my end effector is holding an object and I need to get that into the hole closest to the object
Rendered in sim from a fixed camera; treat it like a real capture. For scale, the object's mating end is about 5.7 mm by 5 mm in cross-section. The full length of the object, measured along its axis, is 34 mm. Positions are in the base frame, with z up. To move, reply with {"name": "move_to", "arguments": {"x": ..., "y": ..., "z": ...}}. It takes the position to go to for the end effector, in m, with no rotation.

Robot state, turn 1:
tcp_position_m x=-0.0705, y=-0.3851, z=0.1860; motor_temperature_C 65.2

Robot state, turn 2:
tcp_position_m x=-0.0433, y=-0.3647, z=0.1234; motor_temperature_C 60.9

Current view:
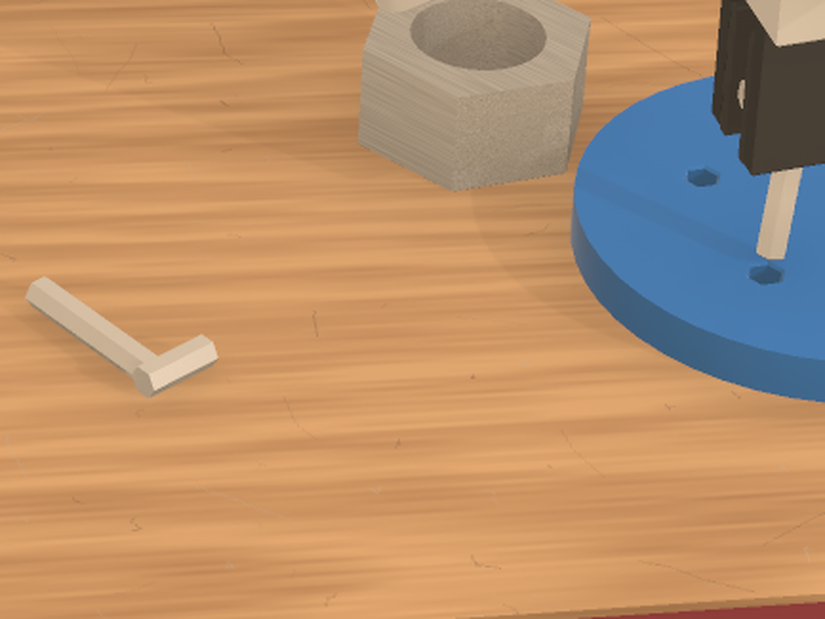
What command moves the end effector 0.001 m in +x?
{"name": "move_to", "arguments": {"x": -0.0423, "y": -0.3647, "z": 0.1234}}
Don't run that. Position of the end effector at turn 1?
x=-0.0705, y=-0.3851, z=0.1860
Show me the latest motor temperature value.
60.9 C
